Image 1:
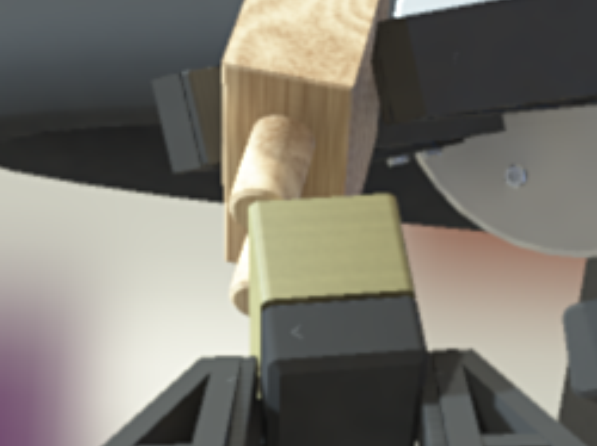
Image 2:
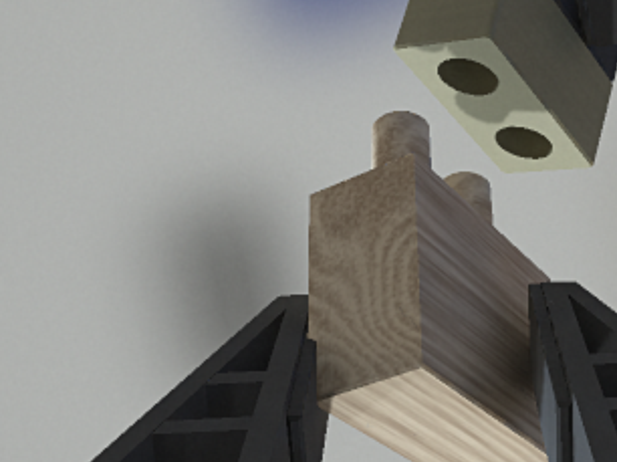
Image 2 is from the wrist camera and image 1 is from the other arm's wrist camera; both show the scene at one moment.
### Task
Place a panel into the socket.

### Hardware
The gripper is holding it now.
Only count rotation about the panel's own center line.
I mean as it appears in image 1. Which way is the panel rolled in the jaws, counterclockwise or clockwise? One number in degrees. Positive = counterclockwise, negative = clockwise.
-30
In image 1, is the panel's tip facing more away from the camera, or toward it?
toward
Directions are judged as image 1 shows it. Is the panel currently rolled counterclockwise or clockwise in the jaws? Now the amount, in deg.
clockwise, 30°
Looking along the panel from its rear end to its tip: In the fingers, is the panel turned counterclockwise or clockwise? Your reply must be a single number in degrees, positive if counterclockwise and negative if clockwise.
30
